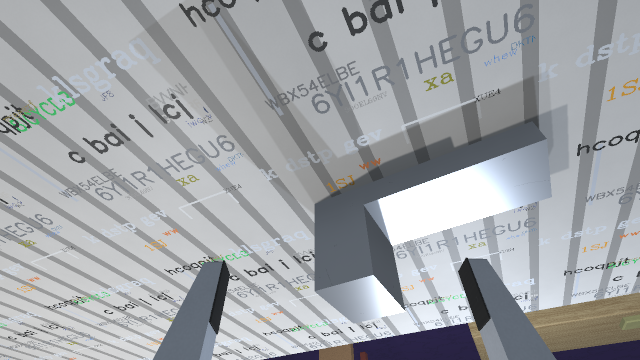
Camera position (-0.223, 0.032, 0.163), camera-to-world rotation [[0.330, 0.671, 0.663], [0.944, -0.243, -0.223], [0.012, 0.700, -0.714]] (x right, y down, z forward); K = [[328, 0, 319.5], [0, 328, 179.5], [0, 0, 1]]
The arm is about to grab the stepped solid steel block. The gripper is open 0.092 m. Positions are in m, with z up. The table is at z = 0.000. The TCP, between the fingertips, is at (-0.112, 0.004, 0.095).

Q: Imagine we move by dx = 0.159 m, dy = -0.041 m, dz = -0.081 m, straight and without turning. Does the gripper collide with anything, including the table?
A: No.

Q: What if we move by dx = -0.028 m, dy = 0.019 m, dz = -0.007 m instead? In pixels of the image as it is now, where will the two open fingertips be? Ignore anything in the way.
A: (239, 196) and (510, 193)

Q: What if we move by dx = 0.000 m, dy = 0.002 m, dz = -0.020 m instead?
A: (239, 225) and (450, 223)

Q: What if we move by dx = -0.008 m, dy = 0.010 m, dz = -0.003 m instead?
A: (242, 244) and (486, 241)

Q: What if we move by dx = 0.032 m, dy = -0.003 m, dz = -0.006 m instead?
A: (259, 290) and (453, 287)
